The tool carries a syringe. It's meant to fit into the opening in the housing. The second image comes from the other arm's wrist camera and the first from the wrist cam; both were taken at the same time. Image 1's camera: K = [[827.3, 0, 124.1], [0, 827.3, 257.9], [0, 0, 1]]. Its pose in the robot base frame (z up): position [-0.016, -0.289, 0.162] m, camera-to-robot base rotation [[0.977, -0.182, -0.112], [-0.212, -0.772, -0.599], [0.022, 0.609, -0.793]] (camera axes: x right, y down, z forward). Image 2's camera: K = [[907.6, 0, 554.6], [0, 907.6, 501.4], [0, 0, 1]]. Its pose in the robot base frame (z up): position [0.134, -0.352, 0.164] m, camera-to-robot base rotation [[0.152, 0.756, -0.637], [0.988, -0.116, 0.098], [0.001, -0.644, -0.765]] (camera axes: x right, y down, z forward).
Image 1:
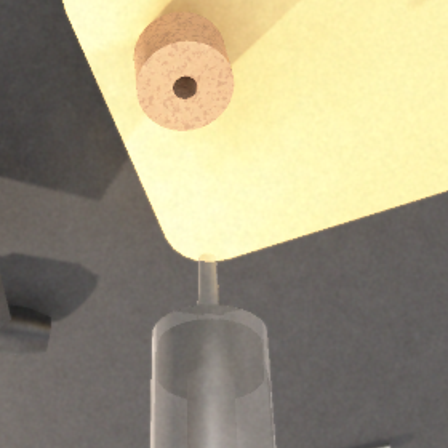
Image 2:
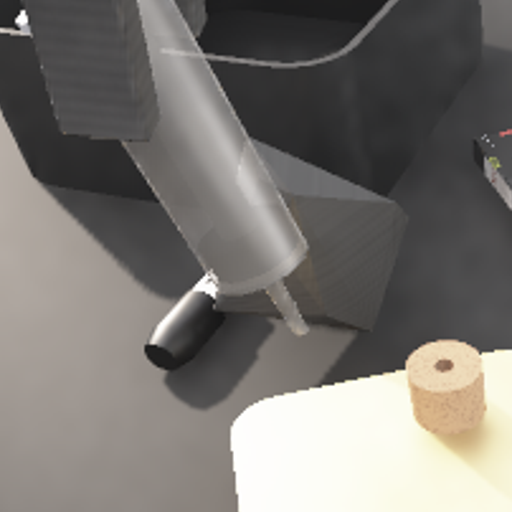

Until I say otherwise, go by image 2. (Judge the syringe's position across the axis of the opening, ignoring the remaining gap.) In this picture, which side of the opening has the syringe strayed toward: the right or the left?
It has strayed toward the left.

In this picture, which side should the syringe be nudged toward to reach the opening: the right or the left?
It should be nudged toward the right.

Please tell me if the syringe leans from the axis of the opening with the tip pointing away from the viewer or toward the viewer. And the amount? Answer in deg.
toward, 9°

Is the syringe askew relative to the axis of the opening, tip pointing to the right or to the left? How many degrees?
right, 15°

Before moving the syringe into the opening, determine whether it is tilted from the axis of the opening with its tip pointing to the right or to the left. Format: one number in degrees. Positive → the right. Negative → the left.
15
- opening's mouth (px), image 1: [185, 87]
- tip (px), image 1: [207, 258]
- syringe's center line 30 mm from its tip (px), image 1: [211, 412]
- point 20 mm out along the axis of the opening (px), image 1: [195, 147]
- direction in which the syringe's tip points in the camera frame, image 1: [0.04, -0.81, 0.58]
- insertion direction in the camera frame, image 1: [-0.02, -0.61, 0.79]
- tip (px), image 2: [301, 331]
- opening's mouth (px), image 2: [444, 365]
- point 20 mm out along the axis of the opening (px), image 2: [434, 289]
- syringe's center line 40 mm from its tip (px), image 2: [191, 147]
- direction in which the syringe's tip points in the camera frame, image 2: [0.29, 0.67, 0.68]
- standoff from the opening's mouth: 11.4 mm
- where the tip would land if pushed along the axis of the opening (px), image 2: [312, 373]
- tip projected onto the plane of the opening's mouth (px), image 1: [201, 221]
